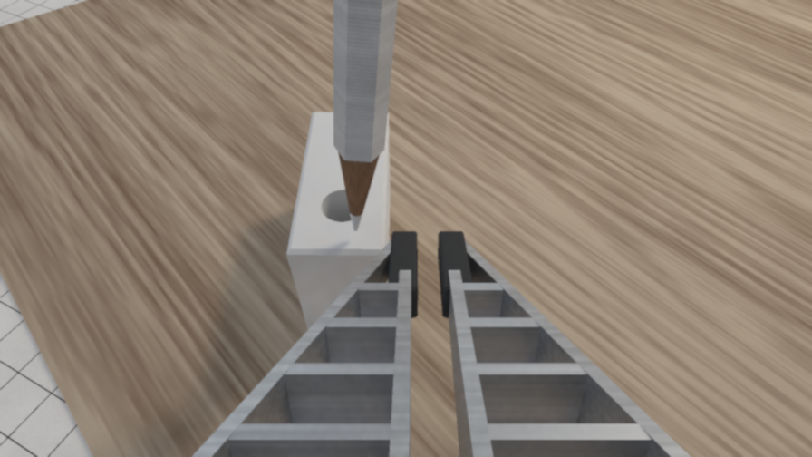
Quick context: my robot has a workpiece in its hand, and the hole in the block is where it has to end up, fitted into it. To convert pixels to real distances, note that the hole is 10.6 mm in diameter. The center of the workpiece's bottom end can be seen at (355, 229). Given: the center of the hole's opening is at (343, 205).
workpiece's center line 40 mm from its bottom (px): (362, 66)
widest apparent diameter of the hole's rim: 44 px
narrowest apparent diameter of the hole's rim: 32 px
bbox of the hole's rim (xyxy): [321, 189, 364, 221]
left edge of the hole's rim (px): (321, 207)
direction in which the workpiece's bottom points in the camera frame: [-0.11, 0.69, 0.72]
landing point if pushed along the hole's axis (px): (356, 237)
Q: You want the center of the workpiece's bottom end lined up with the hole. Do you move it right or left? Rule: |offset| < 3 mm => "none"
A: none
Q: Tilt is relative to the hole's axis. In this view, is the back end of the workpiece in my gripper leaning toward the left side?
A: No
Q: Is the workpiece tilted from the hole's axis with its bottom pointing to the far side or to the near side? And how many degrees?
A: near side, 4 deg
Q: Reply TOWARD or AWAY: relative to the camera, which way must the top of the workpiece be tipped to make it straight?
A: TOWARD
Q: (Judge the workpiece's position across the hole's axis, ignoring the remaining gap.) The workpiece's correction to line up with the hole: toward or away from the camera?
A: Away
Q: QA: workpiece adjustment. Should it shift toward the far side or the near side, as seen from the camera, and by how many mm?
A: Far side, 10.4 mm
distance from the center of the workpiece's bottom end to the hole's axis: 10.7 mm
